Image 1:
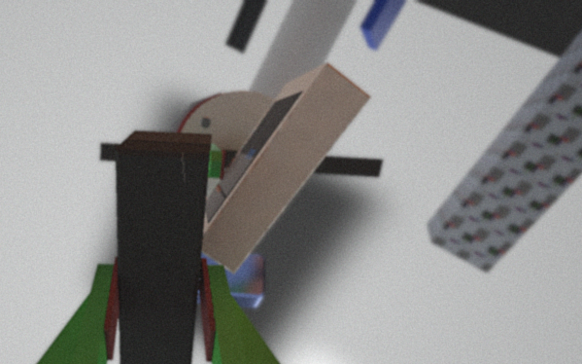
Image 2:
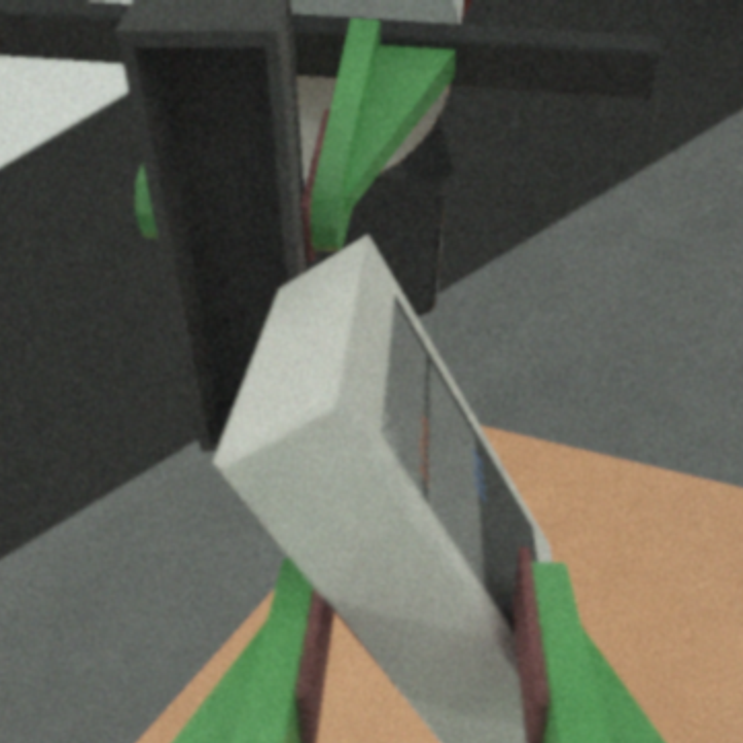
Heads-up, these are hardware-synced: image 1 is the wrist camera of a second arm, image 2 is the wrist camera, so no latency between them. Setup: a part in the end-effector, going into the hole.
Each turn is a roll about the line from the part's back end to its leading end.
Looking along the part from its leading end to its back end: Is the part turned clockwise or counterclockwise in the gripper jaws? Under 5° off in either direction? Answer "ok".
Clockwise
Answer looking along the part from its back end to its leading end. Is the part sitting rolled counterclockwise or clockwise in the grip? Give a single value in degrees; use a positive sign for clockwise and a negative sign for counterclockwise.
-30
